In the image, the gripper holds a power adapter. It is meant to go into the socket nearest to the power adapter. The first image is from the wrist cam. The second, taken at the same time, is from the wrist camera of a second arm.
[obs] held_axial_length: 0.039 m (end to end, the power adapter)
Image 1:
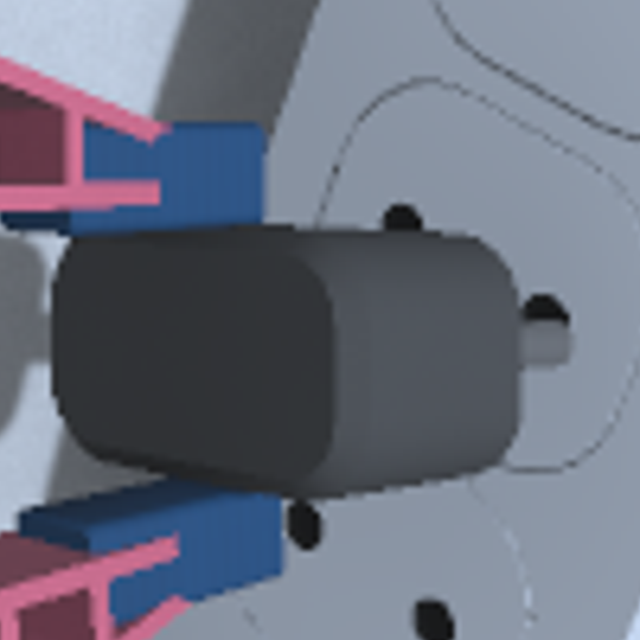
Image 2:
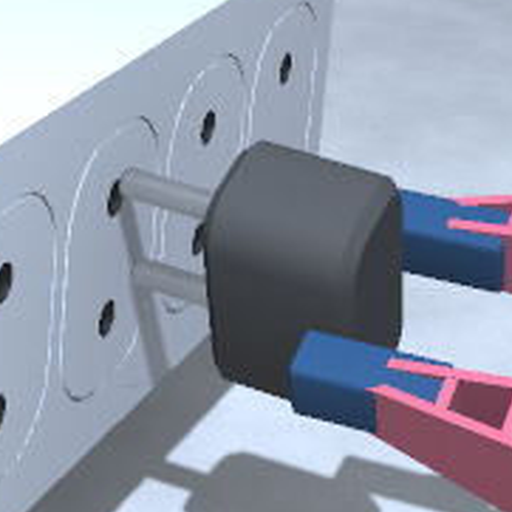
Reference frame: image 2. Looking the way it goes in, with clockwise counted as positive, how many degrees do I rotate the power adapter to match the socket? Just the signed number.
+26
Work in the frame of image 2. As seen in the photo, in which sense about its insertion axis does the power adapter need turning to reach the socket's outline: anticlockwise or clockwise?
clockwise
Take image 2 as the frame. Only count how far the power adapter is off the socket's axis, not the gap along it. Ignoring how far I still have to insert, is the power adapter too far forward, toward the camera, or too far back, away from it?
It's too far back.
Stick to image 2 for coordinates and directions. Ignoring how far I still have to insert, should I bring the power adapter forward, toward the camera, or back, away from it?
I should bring it forward.
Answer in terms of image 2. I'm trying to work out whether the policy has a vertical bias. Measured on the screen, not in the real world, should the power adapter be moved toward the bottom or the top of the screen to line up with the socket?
Bottom
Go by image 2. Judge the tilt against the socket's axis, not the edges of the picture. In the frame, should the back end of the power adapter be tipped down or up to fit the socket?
up
